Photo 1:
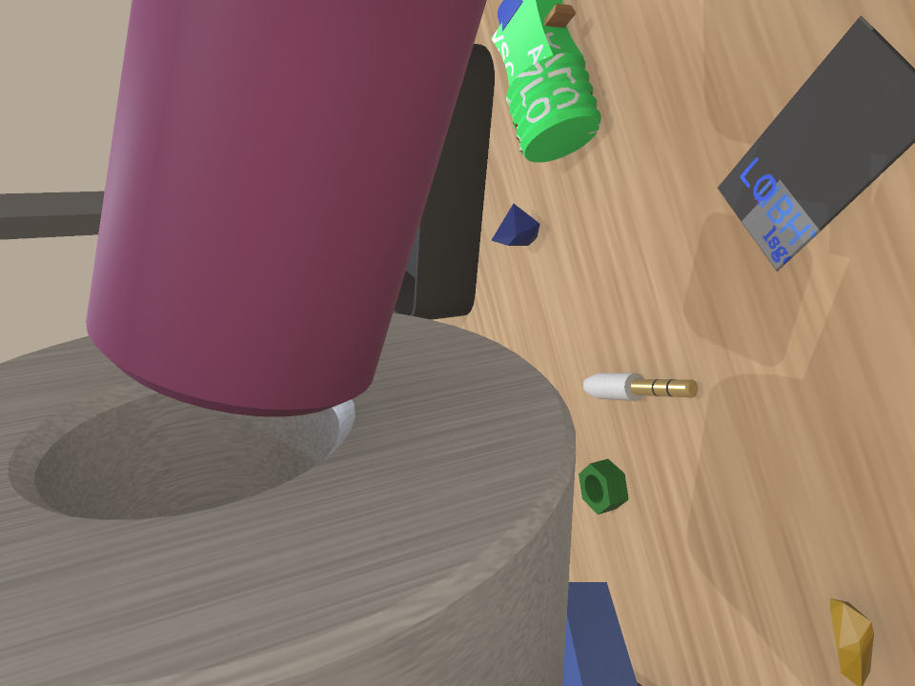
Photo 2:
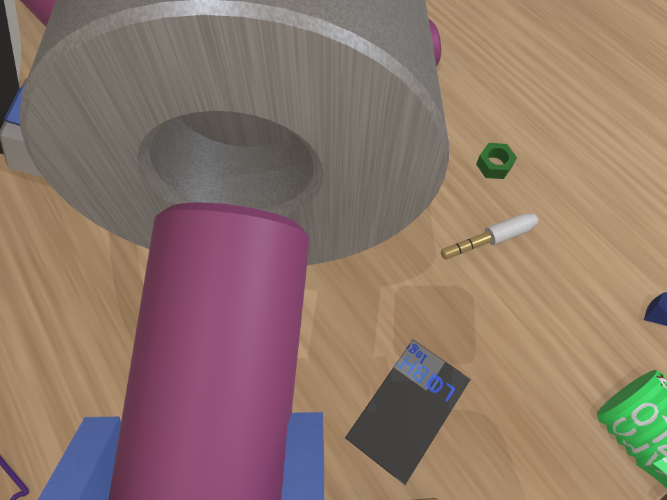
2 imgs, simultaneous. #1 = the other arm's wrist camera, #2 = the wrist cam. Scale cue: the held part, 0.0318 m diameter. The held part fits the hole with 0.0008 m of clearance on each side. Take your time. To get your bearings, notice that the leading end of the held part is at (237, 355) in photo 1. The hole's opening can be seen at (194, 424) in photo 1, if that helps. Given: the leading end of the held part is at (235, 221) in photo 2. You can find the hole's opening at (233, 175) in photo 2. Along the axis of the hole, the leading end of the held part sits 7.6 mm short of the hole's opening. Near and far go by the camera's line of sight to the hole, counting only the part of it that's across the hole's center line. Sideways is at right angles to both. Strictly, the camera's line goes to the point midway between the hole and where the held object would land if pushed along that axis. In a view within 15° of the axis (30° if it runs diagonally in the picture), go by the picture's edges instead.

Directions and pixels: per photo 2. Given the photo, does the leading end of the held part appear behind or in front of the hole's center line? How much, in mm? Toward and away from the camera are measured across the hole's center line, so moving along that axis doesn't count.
Behind, 6 mm
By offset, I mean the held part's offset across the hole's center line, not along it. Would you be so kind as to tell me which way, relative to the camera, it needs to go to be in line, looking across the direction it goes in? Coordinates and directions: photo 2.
Toward the camera
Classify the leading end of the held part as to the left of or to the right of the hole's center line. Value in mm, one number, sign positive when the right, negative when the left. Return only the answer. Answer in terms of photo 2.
1
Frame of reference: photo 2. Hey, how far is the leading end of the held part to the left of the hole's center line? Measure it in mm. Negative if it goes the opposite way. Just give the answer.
-1
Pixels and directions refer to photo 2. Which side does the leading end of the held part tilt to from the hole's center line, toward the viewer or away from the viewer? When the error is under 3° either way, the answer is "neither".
Toward
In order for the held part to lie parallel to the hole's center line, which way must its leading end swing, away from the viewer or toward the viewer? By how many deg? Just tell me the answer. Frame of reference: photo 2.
Away, 18°
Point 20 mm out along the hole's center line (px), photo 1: (166, 257)
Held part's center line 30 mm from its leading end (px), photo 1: (296, 95)
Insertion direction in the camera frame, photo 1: [0.01, 0.93, 0.36]
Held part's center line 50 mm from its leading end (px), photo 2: (202, 474)
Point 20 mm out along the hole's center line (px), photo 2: (225, 262)
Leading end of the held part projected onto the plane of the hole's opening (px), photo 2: (238, 191)
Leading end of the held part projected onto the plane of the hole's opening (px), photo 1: (245, 414)
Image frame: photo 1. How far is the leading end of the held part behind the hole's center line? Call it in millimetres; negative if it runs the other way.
0
